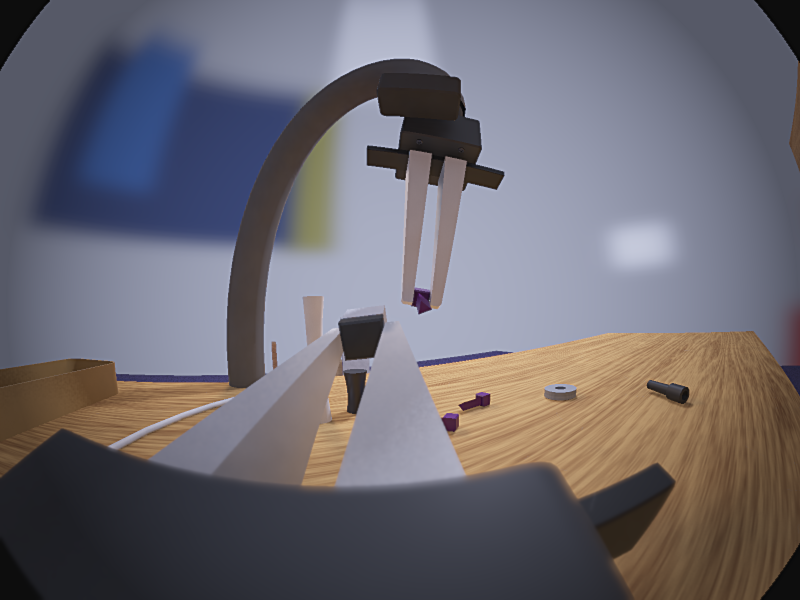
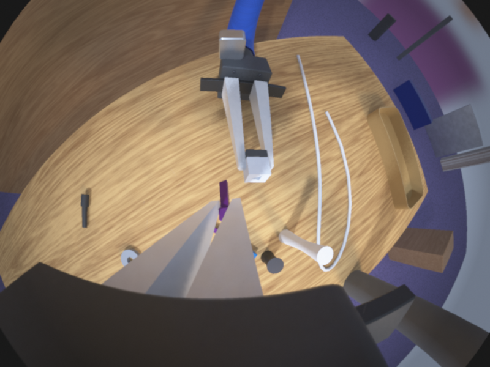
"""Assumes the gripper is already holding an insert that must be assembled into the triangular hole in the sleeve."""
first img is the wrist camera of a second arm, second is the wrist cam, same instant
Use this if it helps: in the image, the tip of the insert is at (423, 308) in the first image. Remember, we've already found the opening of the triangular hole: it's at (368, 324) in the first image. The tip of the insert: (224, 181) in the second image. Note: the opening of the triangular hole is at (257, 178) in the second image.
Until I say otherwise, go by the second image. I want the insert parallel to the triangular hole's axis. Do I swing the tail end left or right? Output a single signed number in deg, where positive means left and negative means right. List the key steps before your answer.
Tip at (224, 181)
20 mm back along its center line: (226, 203)
If it were straight, that would be at (226, 203)
The difference has a component of 0.0 px right
At about 1.18 px/mm, that's 0.0 / 1.18 = 0.0 mm
Its tail end leans asin(0.0 / 20) = 0° that way
Answer: 0
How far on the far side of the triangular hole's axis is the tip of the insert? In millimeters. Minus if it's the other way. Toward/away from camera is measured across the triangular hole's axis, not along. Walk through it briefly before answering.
The second image: tip at (224, 181), triangular hole at (257, 178)
The first image: tip at (423, 308), triangular hole at (368, 324)
Let g be the gap along the axis, d the offset away from the second image's camera, and s the offset to the right in the second image
s ≈ -30.0 mm
In the second image it looks -1.1 mm out along the axis: 0.93 g + 0.37 d + 0.04 s = -1.1
In the first image it looks 18.6 mm out along the axis: 0.31 g - 0.92 d - 0.23 s = 18.6
Solving: g = 4.6 mm, d = -11.2 mm
Answer: -11.2
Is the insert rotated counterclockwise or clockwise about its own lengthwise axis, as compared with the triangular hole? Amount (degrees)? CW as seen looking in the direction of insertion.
16° counterclockwise
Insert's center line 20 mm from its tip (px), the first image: (421, 300)
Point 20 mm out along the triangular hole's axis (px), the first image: (371, 314)
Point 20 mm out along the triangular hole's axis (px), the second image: (260, 198)
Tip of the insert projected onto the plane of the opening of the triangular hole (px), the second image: (224, 177)
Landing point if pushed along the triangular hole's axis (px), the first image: (424, 310)
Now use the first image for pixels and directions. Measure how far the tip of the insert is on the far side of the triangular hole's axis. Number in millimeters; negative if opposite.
-9.1
